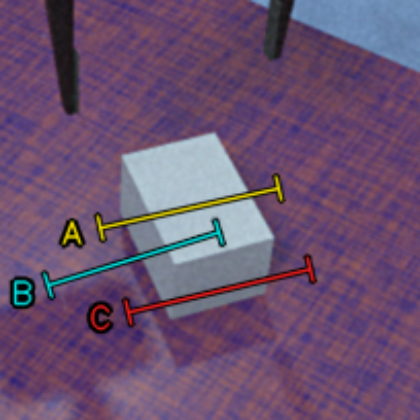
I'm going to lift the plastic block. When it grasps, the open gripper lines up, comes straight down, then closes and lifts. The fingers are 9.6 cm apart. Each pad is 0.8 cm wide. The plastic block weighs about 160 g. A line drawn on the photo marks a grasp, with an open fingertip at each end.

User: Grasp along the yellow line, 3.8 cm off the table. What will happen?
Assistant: It's held firmly, and lifts cleanly.
